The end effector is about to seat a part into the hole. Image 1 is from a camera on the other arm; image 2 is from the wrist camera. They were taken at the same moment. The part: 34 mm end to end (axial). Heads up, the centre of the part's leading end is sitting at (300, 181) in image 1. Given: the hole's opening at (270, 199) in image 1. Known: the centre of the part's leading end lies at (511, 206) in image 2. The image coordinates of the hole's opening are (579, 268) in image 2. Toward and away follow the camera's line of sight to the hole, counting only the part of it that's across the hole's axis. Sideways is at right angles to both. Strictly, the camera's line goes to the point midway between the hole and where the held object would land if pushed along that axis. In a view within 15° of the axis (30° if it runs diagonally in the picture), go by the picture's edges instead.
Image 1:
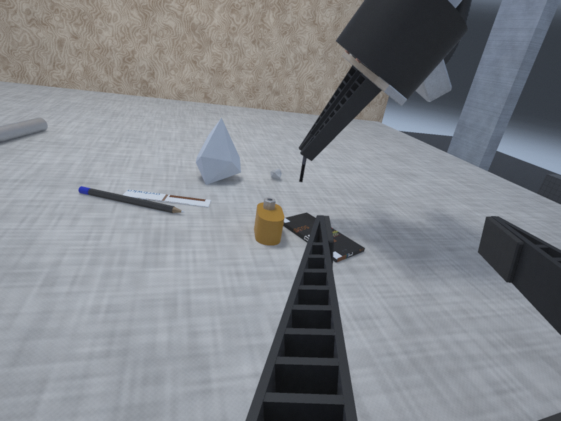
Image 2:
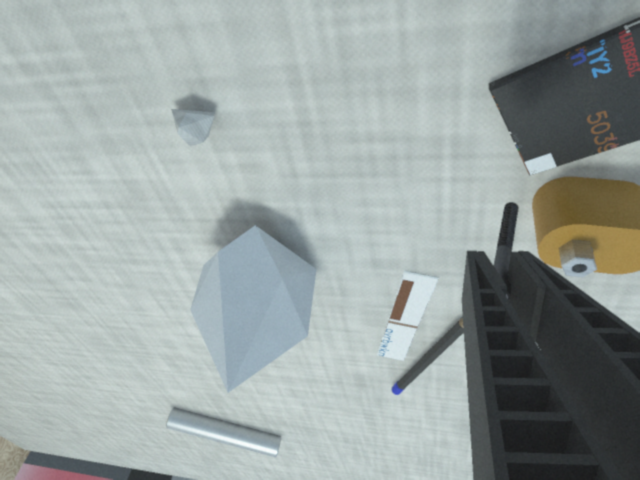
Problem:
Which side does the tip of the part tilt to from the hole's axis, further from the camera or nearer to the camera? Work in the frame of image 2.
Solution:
further
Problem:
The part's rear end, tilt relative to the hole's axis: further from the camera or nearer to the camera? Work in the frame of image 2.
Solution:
nearer
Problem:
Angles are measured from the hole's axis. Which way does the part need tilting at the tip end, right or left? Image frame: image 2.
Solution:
Left
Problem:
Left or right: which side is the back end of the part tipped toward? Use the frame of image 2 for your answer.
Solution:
Left
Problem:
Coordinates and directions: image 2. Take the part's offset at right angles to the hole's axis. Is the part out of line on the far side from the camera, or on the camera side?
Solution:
On the camera side, 41.7 mm.
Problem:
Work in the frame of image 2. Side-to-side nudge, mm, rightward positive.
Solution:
16.4 mm
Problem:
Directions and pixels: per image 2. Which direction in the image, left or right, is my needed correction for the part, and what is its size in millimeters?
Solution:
Right, 16.4 mm
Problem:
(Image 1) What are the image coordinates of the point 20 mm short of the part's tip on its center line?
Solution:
(304, 161)
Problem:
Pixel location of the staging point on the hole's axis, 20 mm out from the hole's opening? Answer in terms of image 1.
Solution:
(273, 179)
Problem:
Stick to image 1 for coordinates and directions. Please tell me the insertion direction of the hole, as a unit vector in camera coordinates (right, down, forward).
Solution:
[-0.15, 0.89, 0.42]
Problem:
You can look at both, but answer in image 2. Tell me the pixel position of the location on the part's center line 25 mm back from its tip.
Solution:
(500, 270)
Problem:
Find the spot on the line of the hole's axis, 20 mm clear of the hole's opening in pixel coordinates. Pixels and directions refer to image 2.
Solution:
(589, 318)
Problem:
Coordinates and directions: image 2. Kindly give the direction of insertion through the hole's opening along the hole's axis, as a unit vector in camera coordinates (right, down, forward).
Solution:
[0.19, -0.74, 0.64]
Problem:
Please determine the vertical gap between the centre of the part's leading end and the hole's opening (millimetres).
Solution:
8.5 mm
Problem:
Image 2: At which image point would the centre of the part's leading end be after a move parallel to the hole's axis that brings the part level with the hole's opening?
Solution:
(509, 187)
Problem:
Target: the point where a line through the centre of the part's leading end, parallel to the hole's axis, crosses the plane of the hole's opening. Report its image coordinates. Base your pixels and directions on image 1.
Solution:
(299, 189)
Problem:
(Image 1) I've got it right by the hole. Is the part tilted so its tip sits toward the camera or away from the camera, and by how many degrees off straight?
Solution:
Tip toward the camera, 10°
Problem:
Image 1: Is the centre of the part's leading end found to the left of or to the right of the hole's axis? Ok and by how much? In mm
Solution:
right, 26.0 mm
